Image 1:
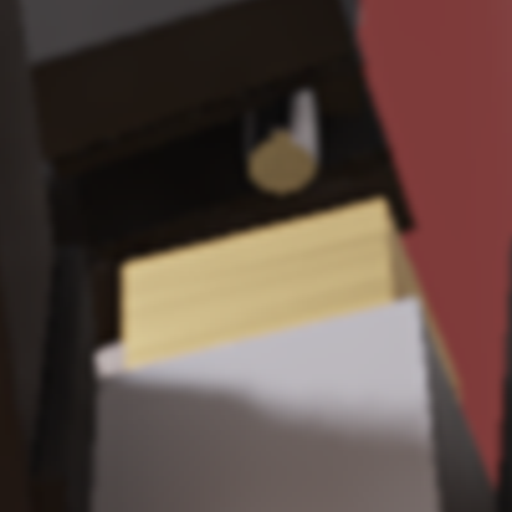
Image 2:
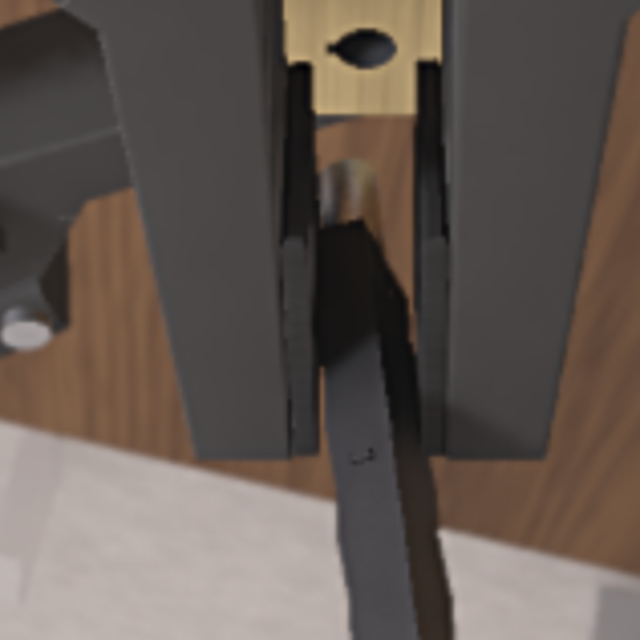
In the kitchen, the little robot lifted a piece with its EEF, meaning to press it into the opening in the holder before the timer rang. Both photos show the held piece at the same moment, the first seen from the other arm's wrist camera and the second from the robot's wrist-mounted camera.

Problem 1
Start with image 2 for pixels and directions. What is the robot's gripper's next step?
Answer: Tilt the piece's rear end 6° to the left, pivoting on its tip. Turn it 19° clockwise, as seen from its rear end. Move the piece 1.3 mm to the right. Then slide it straight in.
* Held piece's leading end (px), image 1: [282, 165]
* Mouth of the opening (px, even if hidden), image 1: [296, 325]
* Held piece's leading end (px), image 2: [346, 176]
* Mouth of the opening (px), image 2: [365, 49]
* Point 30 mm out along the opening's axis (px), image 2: [365, 422]
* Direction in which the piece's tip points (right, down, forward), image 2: [-0.05, -0.81, 0.58]
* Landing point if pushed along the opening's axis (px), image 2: [347, 49]
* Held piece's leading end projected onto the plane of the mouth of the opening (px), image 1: [290, 310]
